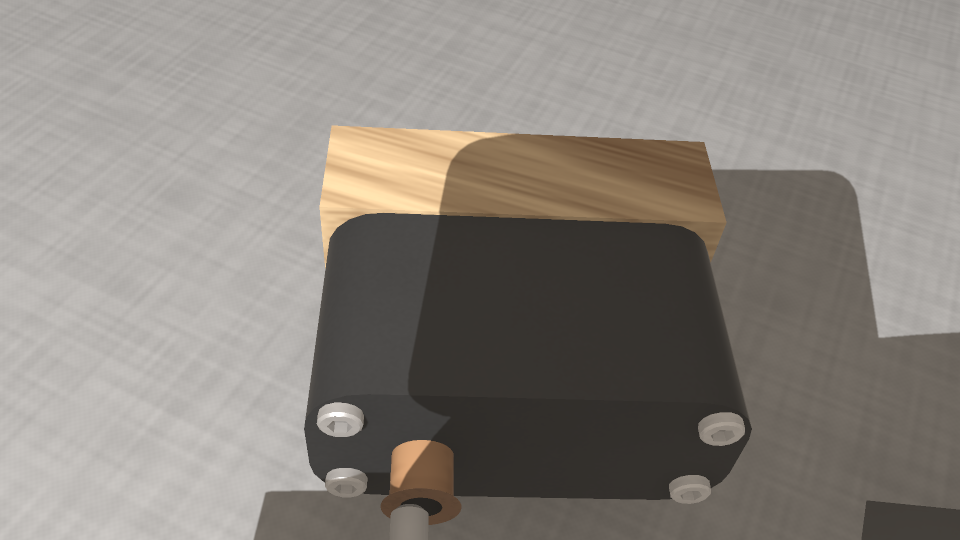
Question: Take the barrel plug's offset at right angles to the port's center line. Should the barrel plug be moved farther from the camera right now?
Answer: No
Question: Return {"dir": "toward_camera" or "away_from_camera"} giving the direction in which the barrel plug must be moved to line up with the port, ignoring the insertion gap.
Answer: {"dir": "toward_camera"}
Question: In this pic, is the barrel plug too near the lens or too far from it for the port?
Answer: Too far
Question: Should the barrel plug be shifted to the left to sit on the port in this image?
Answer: No
